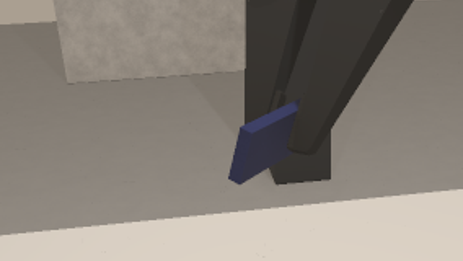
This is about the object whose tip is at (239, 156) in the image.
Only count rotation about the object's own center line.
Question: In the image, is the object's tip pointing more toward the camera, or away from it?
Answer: toward
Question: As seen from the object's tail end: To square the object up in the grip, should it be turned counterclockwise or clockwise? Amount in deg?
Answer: 16° clockwise
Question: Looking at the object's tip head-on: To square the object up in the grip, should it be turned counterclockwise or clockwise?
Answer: counterclockwise
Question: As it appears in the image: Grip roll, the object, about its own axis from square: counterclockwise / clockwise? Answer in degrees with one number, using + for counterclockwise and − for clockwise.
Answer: -16
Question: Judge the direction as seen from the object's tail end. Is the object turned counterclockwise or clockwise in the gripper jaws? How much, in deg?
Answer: 16° counterclockwise
